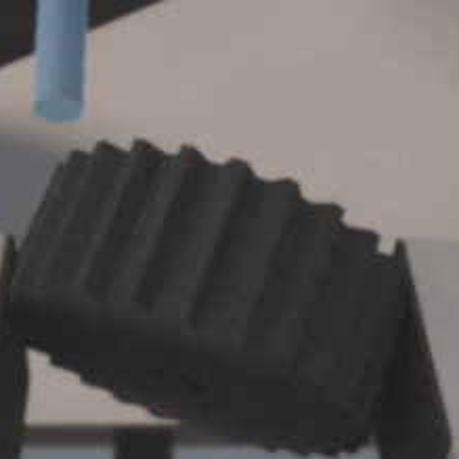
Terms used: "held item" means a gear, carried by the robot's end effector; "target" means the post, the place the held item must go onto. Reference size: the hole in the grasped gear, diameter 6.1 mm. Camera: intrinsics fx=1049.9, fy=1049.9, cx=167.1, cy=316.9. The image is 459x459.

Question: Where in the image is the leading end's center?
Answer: (228, 247)
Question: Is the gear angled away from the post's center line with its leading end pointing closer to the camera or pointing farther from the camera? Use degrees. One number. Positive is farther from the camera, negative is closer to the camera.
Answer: -1
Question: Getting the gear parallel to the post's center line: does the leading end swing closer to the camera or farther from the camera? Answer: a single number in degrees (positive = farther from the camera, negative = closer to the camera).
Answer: 1
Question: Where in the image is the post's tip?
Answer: (57, 109)
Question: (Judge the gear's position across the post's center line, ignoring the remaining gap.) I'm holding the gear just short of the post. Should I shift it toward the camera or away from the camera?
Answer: I should shift it away from the camera.
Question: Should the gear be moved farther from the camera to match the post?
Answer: Yes
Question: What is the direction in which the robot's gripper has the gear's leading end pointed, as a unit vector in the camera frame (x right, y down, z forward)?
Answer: [0.35, -0.88, 0.31]
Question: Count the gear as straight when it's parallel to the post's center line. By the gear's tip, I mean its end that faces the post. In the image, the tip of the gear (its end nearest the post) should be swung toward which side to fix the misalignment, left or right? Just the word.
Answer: left
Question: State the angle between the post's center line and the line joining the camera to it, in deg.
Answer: 59
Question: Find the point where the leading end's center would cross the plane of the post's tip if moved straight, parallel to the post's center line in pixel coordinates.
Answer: (227, 102)
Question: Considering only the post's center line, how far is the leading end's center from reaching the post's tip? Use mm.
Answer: 18.0 mm
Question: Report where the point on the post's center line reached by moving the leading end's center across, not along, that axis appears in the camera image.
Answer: (50, 252)
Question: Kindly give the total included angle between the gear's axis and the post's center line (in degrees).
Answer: 20
